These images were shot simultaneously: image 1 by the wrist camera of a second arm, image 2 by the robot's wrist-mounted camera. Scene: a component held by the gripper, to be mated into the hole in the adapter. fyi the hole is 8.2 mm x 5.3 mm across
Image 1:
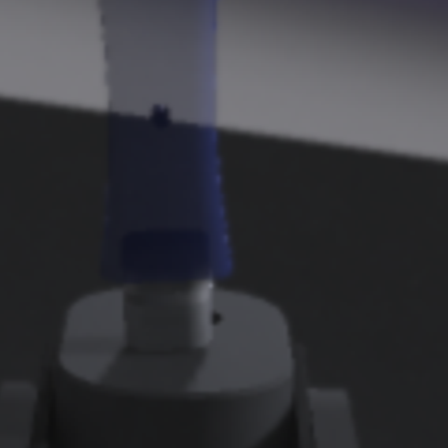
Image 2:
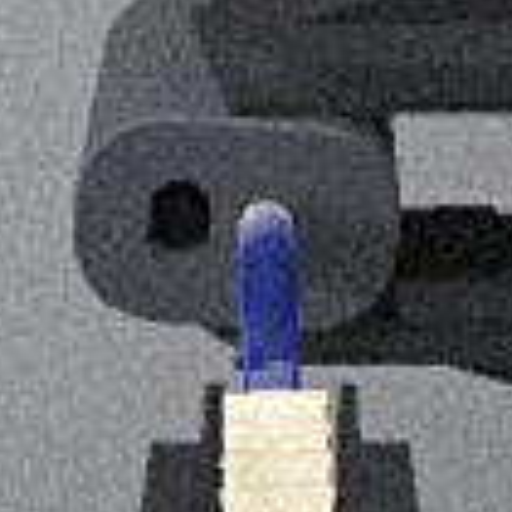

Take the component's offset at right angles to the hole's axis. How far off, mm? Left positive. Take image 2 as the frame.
-7 mm
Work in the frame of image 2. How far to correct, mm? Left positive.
7 mm
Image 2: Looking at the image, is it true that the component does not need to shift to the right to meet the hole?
Yes
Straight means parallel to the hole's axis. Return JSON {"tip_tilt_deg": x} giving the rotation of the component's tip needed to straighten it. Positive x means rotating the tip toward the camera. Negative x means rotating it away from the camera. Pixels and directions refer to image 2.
{"tip_tilt_deg": -3}
